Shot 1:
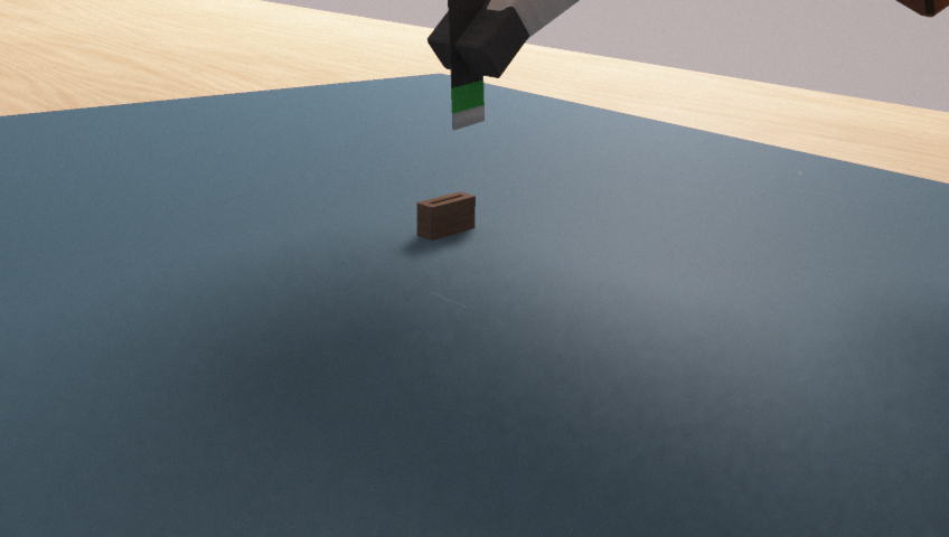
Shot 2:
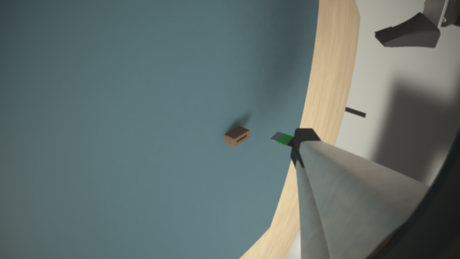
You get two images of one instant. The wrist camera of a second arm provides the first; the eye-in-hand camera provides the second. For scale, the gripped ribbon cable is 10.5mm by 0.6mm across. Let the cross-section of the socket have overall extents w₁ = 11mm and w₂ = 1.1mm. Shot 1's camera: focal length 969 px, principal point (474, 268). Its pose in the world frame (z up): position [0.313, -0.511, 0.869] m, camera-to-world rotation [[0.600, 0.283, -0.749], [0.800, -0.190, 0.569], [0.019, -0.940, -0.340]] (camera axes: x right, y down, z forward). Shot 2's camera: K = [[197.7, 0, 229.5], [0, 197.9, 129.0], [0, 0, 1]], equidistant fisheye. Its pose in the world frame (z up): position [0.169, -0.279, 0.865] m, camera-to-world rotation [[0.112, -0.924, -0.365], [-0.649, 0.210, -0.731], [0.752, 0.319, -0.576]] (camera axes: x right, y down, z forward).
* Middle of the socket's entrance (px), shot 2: (242, 138)
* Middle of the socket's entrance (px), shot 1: (446, 199)
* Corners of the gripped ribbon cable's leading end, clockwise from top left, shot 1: (452, 130), (483, 120), (484, 121), (454, 130)
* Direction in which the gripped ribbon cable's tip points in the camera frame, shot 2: [-0.80, -0.28, 0.53]
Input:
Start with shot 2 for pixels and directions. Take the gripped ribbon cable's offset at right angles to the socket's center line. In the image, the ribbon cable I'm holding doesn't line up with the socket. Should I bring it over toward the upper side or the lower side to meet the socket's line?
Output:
lower
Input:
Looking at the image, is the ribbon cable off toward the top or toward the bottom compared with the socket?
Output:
It's off toward the top of the image.
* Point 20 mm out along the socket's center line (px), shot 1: (447, 121)
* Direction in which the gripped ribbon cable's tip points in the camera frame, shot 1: [0.03, 0.91, 0.40]
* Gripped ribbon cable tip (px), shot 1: (468, 125)
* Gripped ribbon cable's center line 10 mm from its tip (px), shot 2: (290, 140)
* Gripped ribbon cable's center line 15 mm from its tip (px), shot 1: (466, 62)
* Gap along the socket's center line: 20.5 mm
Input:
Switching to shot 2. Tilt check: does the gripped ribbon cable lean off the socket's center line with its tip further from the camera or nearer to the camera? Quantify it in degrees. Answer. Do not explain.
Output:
4 degrees nearer
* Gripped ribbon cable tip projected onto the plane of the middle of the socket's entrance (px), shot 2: (244, 124)
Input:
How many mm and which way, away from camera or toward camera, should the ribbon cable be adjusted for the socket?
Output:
3.7 mm away from the camera.
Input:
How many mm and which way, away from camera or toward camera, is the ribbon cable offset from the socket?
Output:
3.7 mm toward the camera.
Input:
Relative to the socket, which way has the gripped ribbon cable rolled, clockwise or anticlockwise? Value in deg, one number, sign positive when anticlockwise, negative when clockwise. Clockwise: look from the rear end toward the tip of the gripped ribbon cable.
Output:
0
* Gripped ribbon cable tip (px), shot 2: (273, 135)
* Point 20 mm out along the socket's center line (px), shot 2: (269, 150)
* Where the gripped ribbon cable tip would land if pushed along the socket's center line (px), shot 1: (467, 208)
